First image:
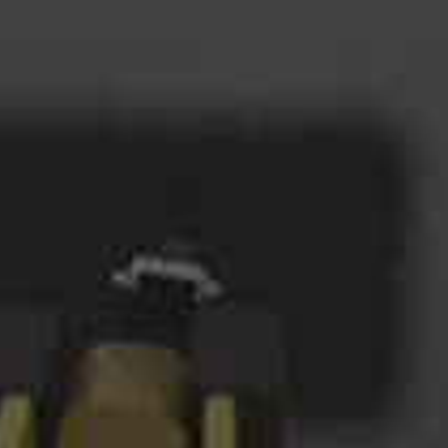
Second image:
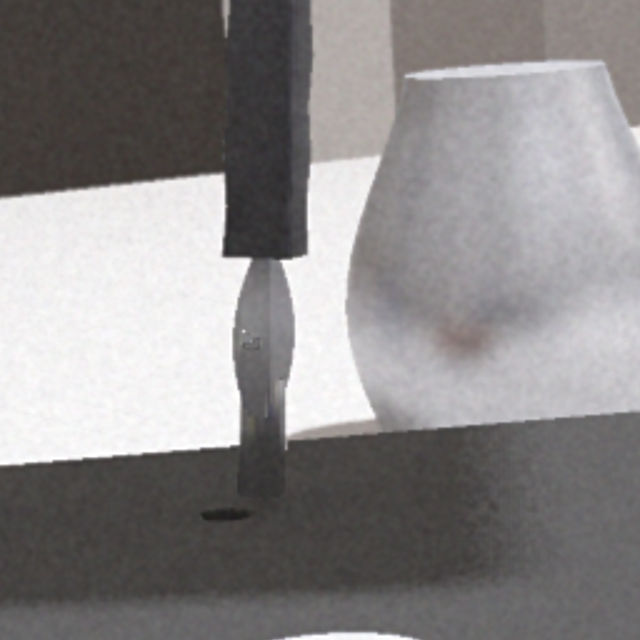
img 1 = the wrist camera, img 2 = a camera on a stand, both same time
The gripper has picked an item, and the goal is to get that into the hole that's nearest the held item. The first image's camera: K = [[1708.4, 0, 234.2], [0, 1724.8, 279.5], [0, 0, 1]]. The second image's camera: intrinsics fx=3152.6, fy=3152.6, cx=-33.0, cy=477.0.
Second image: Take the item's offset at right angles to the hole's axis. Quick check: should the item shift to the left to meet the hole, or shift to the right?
It should shift to the left.
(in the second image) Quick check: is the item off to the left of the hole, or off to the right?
It's off to the right.
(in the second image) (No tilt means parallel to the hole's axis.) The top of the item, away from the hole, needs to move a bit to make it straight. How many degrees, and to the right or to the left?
4.6° to the left
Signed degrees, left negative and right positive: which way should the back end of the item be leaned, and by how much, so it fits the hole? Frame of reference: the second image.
-4.6°
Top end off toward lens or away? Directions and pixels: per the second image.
away
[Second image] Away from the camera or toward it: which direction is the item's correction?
Toward the camera.
